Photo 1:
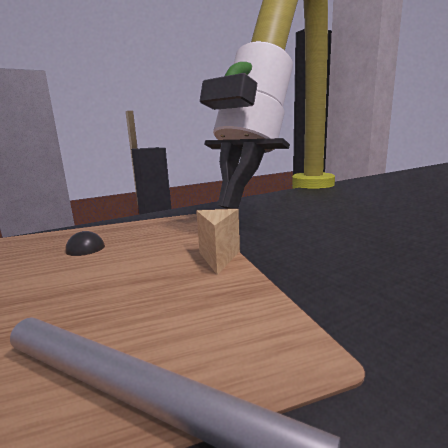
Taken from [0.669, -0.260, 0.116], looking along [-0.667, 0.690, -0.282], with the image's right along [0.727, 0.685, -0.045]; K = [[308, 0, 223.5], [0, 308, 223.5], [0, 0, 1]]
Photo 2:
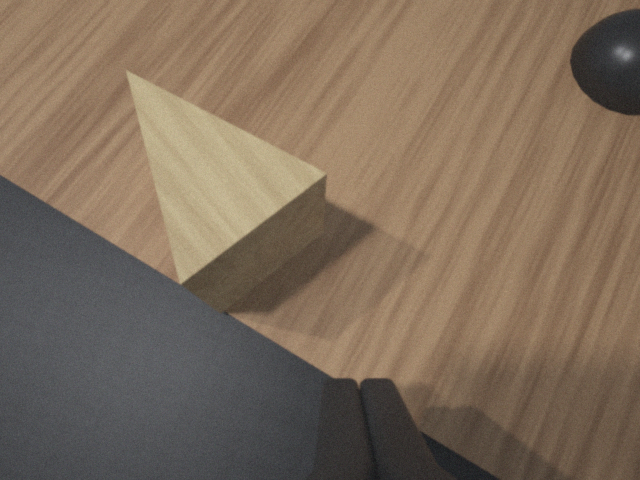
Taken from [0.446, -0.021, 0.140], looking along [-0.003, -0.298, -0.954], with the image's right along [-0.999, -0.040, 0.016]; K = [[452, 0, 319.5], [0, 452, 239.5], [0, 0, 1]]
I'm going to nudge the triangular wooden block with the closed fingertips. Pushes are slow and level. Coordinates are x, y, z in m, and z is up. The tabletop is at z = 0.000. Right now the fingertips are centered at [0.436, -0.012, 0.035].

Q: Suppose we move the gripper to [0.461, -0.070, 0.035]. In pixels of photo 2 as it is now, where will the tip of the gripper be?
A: [265, 175]

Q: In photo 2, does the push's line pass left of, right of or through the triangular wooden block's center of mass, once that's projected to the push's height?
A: Right of it

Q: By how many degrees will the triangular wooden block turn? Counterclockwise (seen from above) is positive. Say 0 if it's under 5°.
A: 35

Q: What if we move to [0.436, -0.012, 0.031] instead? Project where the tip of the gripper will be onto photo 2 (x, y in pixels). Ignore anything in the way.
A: [356, 421]

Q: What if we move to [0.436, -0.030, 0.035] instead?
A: [359, 341]

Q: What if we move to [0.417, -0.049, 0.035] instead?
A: [439, 263]
